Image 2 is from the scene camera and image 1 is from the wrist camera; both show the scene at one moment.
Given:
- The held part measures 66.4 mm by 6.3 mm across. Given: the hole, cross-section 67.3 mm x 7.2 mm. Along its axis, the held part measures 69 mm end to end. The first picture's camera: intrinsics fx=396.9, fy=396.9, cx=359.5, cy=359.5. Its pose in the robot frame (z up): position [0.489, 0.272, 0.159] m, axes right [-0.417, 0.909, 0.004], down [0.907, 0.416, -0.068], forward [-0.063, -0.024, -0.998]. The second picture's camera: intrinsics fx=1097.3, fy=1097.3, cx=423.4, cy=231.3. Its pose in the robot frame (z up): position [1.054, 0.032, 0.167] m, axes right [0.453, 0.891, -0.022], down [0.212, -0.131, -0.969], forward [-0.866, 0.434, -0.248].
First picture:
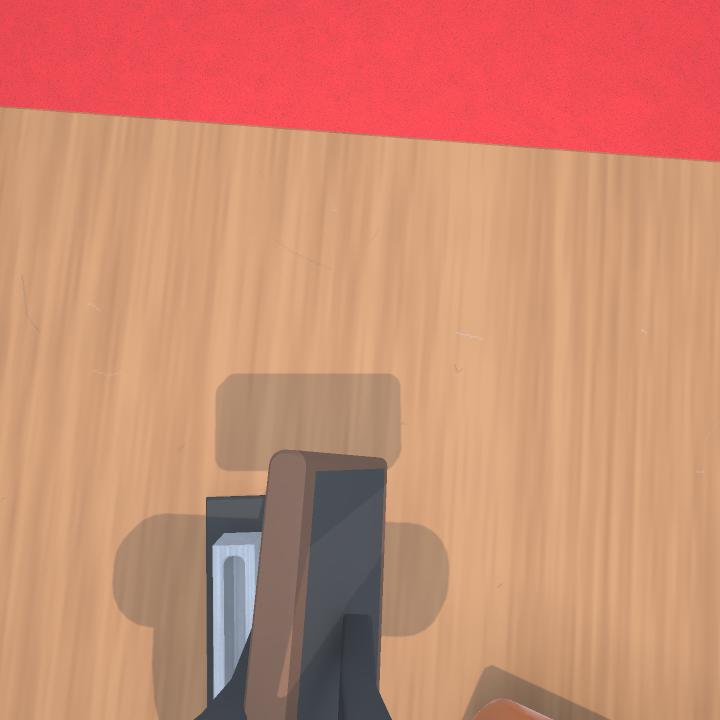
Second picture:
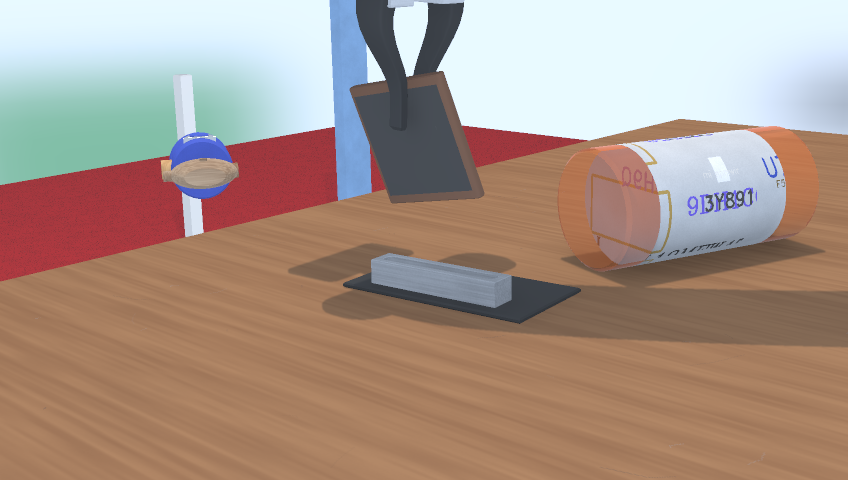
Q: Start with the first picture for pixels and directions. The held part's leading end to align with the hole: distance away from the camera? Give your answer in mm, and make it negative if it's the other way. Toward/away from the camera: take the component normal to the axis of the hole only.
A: 48.5
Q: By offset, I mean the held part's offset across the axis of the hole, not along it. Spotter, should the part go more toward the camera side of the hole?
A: No
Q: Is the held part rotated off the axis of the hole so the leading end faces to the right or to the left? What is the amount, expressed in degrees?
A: right, 17°
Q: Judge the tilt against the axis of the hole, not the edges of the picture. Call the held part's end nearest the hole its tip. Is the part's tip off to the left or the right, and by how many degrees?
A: The right, 17°
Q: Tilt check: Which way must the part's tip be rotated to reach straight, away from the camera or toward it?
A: The tip must be rotated 7° toward the camera.
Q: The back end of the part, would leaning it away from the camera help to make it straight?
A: Yes
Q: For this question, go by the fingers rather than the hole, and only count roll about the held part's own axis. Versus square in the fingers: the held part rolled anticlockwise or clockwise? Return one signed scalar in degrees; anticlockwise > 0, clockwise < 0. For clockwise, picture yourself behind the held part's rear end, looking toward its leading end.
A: -1
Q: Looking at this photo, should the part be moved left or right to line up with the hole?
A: It should be moved left.
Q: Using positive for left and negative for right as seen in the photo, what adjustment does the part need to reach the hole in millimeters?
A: +36.4 mm
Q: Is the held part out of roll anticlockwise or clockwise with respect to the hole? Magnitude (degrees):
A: clockwise, 4°
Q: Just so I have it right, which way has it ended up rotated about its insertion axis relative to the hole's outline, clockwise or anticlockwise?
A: Clockwise
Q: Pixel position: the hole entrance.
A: [234, 657]
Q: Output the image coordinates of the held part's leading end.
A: [373, 571]
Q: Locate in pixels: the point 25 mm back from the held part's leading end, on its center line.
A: [350, 597]
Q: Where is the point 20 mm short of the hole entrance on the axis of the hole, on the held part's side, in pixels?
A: [213, 703]
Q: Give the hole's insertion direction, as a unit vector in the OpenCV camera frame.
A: [0.00, 0.07, 1.00]
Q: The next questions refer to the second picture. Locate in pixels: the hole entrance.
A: [439, 266]
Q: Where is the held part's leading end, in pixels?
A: [436, 199]
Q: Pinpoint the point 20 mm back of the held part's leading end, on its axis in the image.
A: [424, 165]
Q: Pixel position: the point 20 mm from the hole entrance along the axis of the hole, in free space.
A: [438, 227]
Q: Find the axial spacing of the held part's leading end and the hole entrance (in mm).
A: 20.7 mm
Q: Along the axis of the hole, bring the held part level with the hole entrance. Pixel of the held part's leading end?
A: [437, 236]
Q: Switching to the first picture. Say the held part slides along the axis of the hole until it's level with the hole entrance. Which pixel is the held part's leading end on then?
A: [371, 544]
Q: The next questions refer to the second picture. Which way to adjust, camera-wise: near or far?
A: Near.
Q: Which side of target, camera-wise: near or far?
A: Far.
